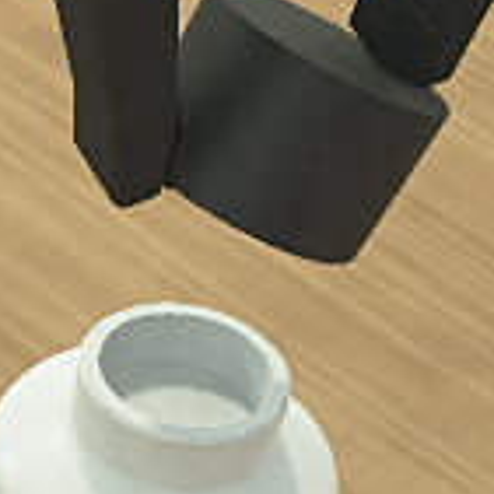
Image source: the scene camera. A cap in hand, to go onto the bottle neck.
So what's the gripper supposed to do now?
Swing the cap's top 16.6° left and 19.5° towards the camera, pivoting on its bottom. Move the cap 0.0015 m left and 0.0018 m towards the camera. Then slide it straight on.
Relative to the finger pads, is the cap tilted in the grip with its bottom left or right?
left
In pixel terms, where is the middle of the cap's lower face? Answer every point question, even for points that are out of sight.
(240, 193)
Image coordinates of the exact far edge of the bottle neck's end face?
(201, 307)
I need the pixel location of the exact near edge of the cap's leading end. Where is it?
(243, 233)
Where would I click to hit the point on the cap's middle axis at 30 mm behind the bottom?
(330, 47)
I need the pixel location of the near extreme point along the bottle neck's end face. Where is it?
(167, 433)
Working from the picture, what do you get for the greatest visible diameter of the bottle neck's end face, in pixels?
207 px
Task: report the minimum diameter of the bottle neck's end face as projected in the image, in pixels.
130 px
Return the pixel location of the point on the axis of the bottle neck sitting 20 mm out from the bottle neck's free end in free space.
(206, 290)
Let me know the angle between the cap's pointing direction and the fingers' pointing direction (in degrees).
40.4°
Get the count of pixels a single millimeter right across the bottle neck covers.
5.0
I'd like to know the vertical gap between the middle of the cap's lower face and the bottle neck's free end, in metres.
0.0420 m
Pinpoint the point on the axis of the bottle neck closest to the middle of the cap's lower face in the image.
(230, 197)
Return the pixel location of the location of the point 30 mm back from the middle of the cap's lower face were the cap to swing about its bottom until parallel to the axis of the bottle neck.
(279, 50)
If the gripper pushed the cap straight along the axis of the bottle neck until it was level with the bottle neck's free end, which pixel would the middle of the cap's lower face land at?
(194, 364)
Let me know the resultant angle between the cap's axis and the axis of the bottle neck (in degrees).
25.4°
